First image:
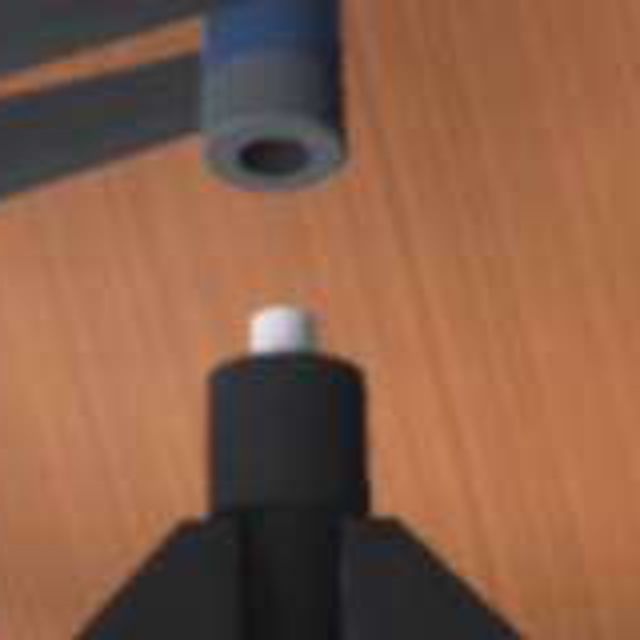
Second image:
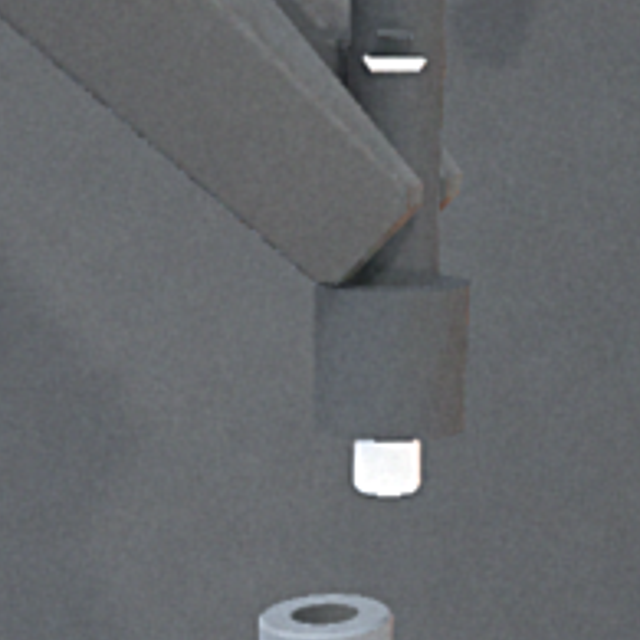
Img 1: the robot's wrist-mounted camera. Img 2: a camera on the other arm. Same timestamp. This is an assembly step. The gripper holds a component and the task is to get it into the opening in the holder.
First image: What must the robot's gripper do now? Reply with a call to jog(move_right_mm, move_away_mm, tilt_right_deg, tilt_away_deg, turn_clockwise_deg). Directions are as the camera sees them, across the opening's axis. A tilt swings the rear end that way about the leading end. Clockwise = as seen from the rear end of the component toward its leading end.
jog(-0.6, -6.4, 0, -4, 0)
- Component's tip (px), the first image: (284, 319)
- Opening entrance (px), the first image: (274, 157)
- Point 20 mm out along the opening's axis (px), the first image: (278, 371)
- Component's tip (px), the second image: (387, 486)
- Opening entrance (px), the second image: (324, 613)
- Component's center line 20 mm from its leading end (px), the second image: (392, 256)
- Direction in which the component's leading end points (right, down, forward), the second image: [-0.01, 0.92, 0.39]
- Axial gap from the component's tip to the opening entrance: 12.2 mm
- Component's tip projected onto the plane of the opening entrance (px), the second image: (392, 614)
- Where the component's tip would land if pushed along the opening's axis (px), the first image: (282, 196)

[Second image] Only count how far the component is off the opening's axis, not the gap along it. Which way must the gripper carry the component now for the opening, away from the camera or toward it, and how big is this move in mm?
Away from the camera, 1.4 mm.

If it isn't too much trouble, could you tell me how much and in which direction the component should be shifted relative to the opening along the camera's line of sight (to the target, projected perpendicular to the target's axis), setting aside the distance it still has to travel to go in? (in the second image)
1.4 mm away from the camera
